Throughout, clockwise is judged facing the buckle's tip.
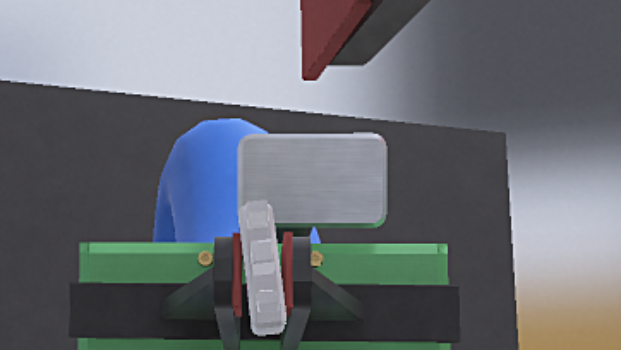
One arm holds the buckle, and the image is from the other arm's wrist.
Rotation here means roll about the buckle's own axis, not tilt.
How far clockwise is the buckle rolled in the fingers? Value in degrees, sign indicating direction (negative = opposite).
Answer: -6.9
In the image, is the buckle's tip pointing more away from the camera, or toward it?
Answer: Toward
